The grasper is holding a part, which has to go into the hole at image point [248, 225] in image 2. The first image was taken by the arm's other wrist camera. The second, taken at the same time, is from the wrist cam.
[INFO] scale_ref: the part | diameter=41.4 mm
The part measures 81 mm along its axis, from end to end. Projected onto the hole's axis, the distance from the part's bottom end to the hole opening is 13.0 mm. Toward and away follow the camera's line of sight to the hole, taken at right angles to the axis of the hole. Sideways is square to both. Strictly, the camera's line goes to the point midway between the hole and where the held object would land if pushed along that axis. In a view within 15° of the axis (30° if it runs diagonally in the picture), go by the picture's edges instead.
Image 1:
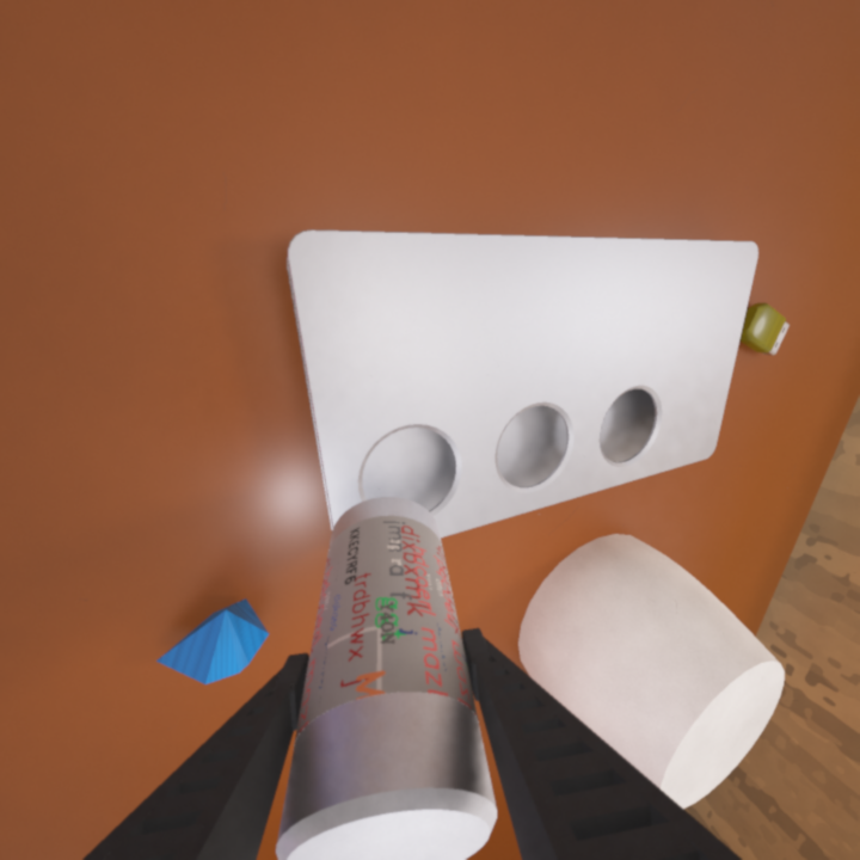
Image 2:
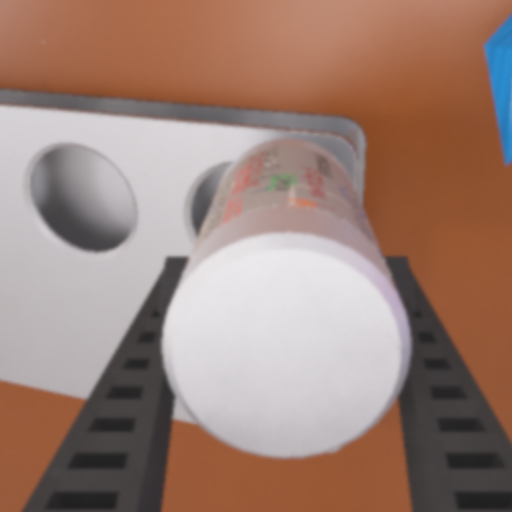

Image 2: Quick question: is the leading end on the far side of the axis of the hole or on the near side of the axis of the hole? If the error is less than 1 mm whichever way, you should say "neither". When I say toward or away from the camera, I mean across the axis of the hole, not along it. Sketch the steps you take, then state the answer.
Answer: Image 2: leading end at (286, 205), hole at (248, 225)
Image 1: leading end at (386, 536), hole at (412, 476)
Let g be the gap along the axis, d the offset away from image 2's camera, and s the offset to the right in image 2
s ≈ 6.7 mm
In image 2 it looks -11.3 mm out along the axis: 0.56 g + 0.83 d - 0.02 s = -11.3
In image 1 it looks 10.8 mm out along the axis: 0.51 g - 0.41 d - 0.75 s = 10.8
Solving: g = 13.1 mm, d = -22.3 mm
=> Near side
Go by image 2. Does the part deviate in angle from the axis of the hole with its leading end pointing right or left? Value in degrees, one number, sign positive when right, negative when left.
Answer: -9
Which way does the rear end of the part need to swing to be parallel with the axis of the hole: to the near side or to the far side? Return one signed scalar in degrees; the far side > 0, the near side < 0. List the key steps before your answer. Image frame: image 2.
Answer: Leading end at (286, 205)
50 mm back along its center line: (286, 276)
If it were straight, that would be at (227, 303)
The difference has a component of 48.6 px to the near side
At about 3.68 px/mm, that's 48.6 / 3.68 = 13.2 mm
Its rear end leans asin(13.2 / 50) = 15° that way, so its leading end points to the far side
=> 15
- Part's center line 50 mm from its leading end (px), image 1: (388, 672)
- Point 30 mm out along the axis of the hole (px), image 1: (441, 510)
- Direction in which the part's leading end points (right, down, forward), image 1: [-0.12, -0.45, 0.88]
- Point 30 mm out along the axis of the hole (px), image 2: (214, 274)
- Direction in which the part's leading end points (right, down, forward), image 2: [0.00, -0.20, 0.98]
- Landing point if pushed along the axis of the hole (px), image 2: (297, 187)
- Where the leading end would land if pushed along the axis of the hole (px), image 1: (378, 519)
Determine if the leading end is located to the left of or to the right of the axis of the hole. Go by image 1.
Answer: Left
